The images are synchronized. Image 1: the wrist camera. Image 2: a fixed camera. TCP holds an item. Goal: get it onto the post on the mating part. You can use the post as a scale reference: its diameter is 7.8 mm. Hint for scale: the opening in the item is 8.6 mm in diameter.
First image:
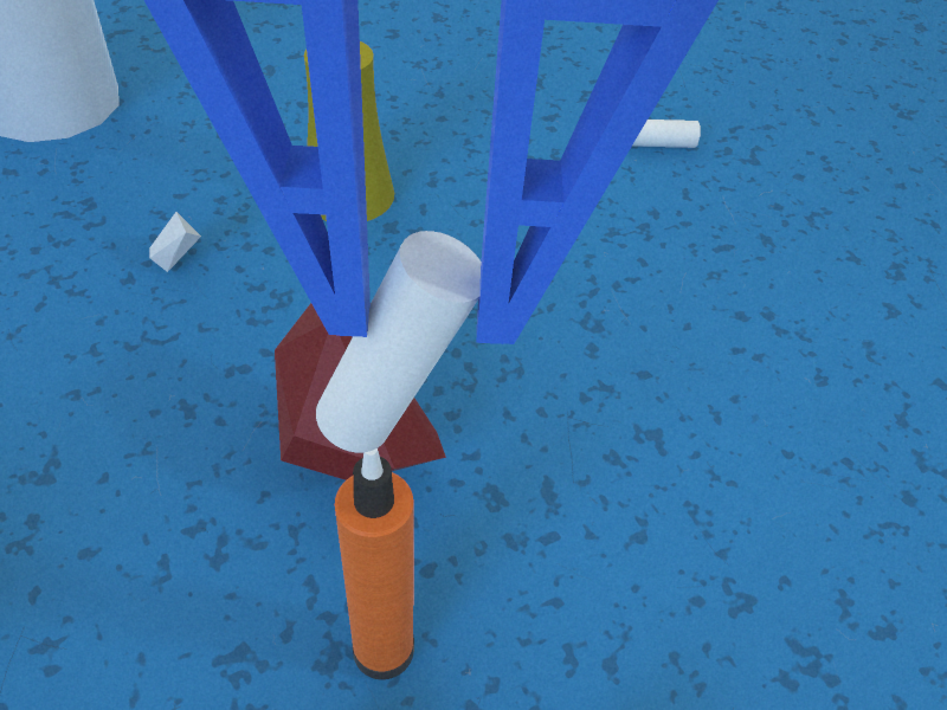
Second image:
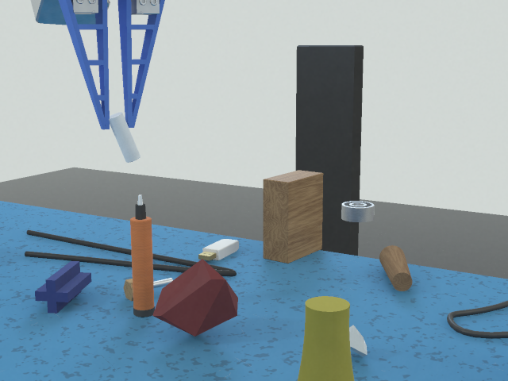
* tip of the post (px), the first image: x=370, y=449
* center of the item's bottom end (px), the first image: x=352, y=420
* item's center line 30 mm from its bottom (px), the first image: x=429, y=290
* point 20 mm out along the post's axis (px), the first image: x=366, y=378
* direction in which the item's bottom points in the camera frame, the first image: [-0.42, 0.59, 0.69]
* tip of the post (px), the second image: x=140, y=195
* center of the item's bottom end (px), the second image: x=133, y=159
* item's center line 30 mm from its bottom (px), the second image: x=117, y=121
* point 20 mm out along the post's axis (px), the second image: x=139, y=167
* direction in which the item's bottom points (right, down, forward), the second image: [0.32, 0.87, 0.37]
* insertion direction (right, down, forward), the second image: [0.01, 0.98, 0.20]
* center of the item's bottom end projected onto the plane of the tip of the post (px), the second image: x=134, y=192
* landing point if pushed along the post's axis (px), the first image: x=360, y=507

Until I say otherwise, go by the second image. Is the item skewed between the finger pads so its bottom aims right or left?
right

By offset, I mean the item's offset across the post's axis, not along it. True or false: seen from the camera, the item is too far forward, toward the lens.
False

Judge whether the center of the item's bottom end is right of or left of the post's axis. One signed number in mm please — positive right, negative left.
-3.8

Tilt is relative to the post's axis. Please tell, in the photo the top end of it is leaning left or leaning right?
left

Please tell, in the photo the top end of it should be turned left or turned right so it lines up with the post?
right

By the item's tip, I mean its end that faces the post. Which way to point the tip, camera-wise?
Toward the camera.

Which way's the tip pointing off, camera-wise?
Away from the camera.
